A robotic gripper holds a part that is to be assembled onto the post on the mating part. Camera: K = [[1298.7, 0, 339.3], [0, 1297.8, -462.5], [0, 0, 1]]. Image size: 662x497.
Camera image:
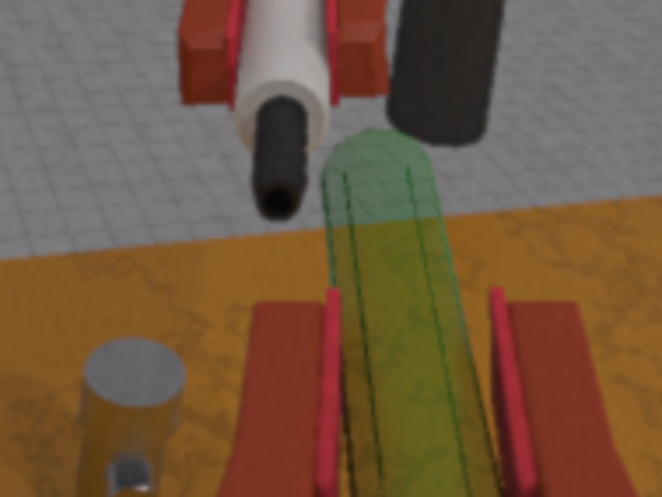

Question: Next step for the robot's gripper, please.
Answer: Tilt the part's rear end 3° left and 5° closer to the camera, pivoting on its leading end. Move the part 10.1 mm left and 4.7 mm farther from the camera. Then slide it straight on.
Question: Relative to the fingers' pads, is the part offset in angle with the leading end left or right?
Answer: left
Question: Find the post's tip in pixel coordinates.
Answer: x=278, y=201
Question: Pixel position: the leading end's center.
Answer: x=376, y=176
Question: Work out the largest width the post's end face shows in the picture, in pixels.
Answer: 47 px
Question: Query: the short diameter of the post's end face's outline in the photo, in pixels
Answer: 43 px
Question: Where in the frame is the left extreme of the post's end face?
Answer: x=255, y=201
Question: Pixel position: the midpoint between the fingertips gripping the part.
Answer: x=415, y=342
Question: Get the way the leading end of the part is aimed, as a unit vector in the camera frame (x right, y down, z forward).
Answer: [-0.08, -0.20, 0.98]
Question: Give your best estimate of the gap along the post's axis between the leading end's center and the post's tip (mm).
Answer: 3.5 mm
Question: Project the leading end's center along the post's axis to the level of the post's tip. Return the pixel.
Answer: x=374, y=156
